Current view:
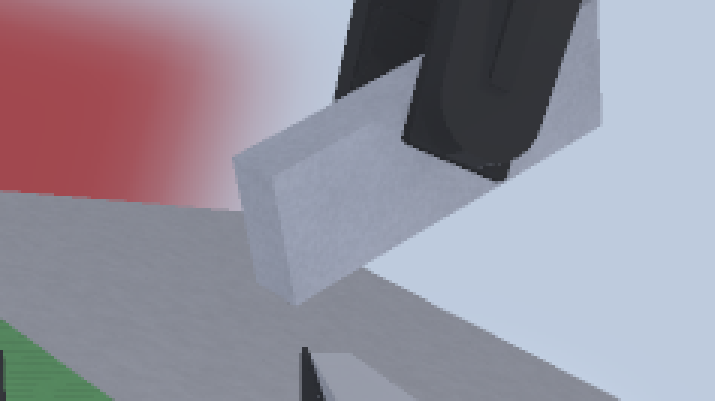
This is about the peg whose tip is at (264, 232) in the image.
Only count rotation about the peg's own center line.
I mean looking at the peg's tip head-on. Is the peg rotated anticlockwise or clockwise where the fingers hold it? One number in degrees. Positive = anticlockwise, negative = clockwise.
-26

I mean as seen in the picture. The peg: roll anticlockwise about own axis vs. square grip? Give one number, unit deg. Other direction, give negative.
-26
